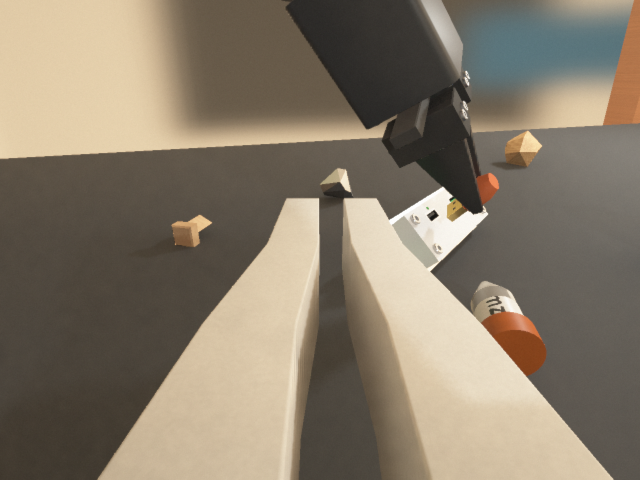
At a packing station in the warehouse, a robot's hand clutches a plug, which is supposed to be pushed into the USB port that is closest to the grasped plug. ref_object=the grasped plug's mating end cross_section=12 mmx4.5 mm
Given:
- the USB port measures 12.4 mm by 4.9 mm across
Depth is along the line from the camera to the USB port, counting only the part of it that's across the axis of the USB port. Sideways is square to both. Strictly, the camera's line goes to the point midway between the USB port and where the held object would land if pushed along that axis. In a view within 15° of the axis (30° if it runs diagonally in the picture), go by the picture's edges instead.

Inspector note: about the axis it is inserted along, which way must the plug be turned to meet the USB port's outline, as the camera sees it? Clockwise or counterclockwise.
clockwise
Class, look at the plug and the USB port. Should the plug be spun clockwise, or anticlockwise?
clockwise
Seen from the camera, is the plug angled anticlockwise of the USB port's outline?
Yes
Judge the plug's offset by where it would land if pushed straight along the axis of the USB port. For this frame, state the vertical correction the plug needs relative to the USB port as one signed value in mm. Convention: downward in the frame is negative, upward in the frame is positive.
+5 mm
